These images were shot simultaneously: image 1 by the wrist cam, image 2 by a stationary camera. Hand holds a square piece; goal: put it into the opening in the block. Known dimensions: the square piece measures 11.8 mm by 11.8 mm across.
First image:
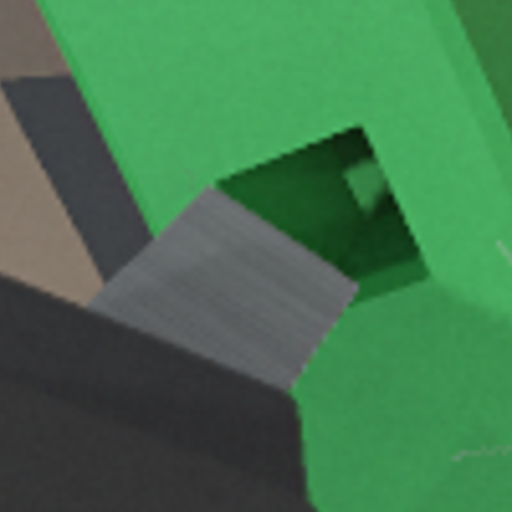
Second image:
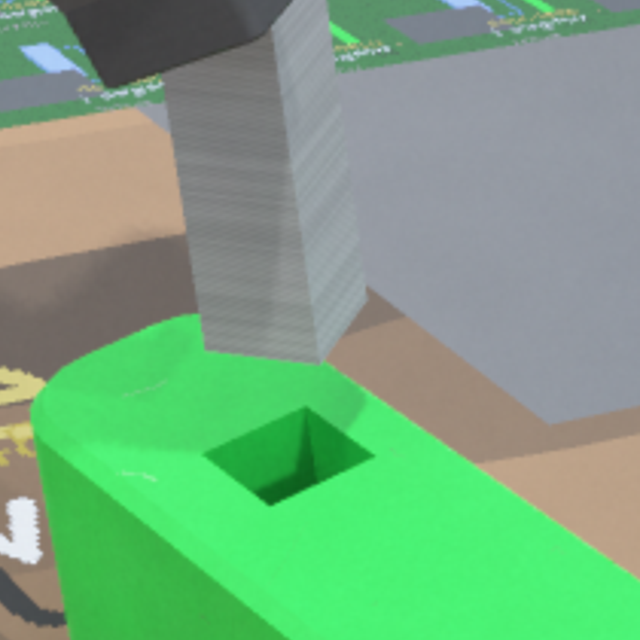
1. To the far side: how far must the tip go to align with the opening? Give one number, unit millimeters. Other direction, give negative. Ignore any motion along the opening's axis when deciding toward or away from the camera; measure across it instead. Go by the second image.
-1

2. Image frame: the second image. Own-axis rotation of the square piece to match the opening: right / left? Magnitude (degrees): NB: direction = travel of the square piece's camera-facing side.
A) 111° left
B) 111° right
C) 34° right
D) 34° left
D

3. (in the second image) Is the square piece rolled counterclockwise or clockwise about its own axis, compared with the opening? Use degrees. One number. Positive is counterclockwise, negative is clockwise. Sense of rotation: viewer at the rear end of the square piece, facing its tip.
34

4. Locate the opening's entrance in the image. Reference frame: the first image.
[322, 229]

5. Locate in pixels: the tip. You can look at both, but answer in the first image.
[241, 302]

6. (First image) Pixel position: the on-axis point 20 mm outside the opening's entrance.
[238, 331]

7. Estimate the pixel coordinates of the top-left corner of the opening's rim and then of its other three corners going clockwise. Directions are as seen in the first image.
[213, 181], [361, 123], [432, 277], [285, 329]

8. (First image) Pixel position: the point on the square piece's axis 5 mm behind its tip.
[218, 330]

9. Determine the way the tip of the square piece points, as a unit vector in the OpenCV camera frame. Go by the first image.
[0.34, -0.45, 0.82]

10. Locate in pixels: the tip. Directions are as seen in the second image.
[286, 325]

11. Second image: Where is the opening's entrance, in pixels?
[288, 455]

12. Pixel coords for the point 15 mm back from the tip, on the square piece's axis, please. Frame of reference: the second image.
[266, 188]

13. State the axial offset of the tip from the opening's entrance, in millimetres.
14

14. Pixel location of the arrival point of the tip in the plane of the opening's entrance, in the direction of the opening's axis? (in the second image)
[304, 449]

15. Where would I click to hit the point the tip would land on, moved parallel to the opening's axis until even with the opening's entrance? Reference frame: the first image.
[300, 233]
